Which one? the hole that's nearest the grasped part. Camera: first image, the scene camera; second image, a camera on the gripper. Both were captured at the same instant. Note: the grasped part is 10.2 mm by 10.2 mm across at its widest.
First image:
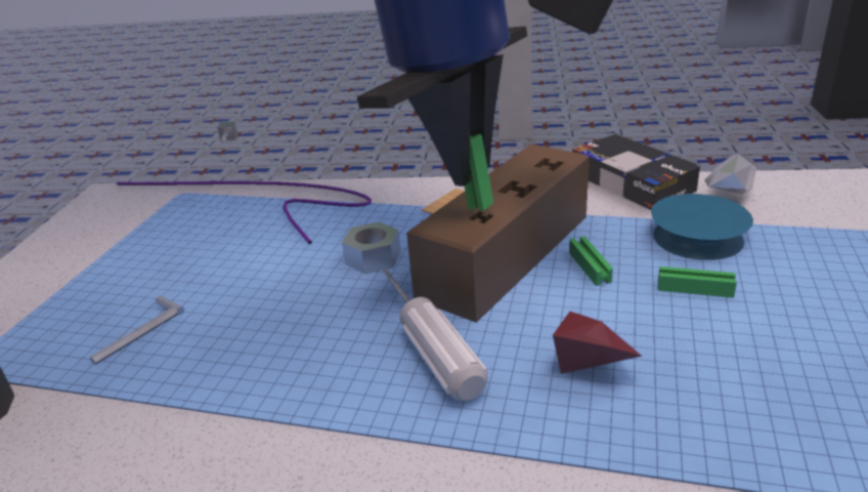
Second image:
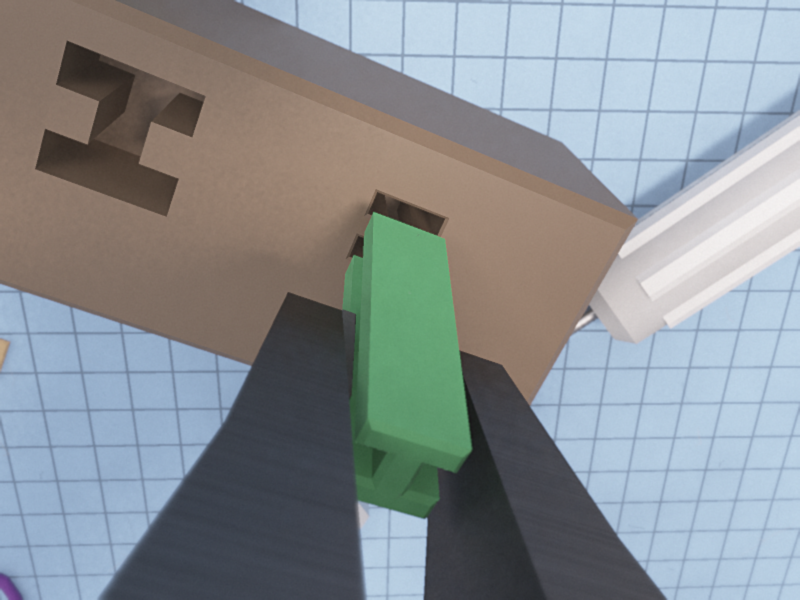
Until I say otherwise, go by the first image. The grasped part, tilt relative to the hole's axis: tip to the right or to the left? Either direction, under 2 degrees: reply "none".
right
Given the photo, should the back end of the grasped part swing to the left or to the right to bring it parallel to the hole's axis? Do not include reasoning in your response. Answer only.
right
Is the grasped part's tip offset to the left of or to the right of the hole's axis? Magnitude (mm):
0.3 mm right
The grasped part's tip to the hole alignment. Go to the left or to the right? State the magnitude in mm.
0.3 mm left
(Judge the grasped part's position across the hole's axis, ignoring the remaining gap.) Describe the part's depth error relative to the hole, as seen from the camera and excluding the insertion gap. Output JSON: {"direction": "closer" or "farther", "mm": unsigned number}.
{"direction": "farther", "mm": 0.7}
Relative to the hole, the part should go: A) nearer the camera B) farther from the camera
A
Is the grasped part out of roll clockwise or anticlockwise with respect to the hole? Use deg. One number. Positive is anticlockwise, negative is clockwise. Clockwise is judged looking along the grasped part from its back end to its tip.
0
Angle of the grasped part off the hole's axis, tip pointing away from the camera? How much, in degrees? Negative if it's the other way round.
-4
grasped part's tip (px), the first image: (481, 206)
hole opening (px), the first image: (481, 217)
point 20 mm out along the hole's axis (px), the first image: (479, 184)
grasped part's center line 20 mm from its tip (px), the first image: (474, 173)
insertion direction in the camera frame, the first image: [0.07, 0.86, 0.51]
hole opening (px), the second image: (397, 238)
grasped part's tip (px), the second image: (394, 254)
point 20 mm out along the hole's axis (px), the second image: (407, 299)
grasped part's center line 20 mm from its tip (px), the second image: (395, 343)
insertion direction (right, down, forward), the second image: [-0.06, -0.43, 0.90]
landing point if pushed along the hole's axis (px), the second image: (392, 238)
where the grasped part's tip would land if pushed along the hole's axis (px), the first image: (481, 216)
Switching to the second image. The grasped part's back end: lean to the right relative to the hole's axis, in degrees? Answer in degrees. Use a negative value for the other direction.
-4
